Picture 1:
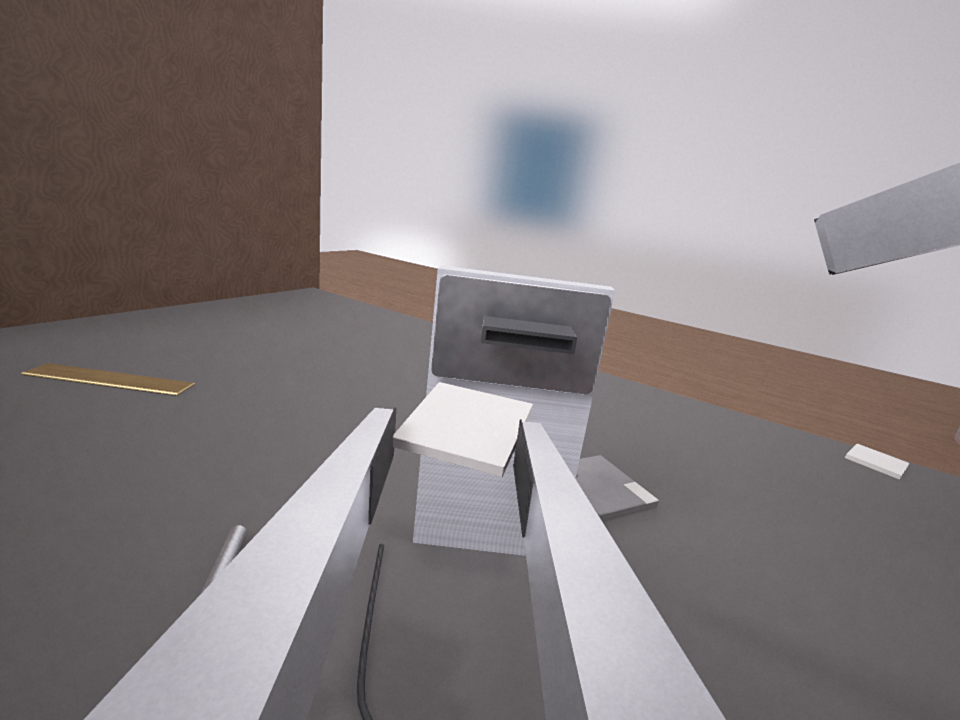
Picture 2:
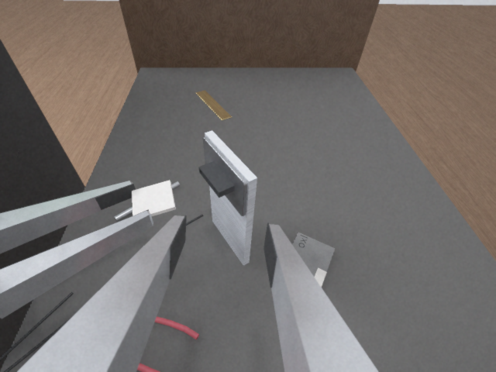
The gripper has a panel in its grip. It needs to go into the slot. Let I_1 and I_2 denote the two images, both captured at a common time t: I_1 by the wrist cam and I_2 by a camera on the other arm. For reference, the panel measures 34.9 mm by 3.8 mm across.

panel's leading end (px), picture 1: x=484, y=397
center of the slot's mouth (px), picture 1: x=528, y=340
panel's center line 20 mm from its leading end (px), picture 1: x=465, y=425
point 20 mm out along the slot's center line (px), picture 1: x=532, y=356
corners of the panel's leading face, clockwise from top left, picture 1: x=439, y=382, x=532, y=403, x=531, y=413, x=438, y=391
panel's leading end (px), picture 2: x=172, y=194
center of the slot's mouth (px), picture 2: x=208, y=181
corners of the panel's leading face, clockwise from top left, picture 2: x=169, y=180, x=170, y=182, x=175, y=209, x=174, y=206
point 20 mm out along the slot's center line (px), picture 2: x=188, y=190
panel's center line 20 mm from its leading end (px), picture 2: x=151, y=200
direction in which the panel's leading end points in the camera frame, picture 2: [0.95, -0.28, 0.11]
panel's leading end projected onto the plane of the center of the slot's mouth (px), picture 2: x=201, y=182
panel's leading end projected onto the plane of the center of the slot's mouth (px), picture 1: x=485, y=367
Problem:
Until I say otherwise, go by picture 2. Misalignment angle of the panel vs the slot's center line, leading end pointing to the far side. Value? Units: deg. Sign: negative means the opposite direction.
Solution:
-16
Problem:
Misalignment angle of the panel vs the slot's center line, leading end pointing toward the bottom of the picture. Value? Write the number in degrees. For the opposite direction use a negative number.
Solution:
7
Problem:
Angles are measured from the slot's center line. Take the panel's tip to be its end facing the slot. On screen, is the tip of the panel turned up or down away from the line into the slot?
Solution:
down
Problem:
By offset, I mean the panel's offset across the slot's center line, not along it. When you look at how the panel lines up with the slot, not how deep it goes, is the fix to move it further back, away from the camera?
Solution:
No
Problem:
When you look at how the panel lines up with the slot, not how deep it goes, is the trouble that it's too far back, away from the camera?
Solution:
Yes
